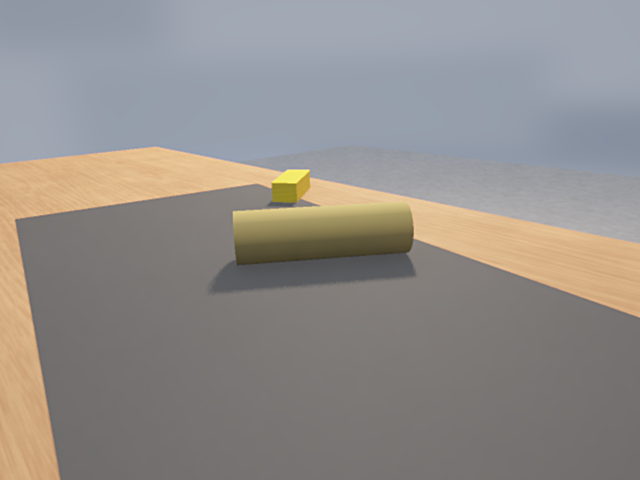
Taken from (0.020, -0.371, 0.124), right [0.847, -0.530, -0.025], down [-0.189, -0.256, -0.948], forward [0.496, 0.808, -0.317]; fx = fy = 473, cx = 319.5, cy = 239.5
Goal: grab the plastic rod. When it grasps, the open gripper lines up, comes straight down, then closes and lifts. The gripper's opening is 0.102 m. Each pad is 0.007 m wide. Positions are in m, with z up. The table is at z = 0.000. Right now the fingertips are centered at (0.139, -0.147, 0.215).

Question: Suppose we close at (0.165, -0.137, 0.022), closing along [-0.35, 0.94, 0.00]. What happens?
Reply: A finger hits the plastic rod on the way in.
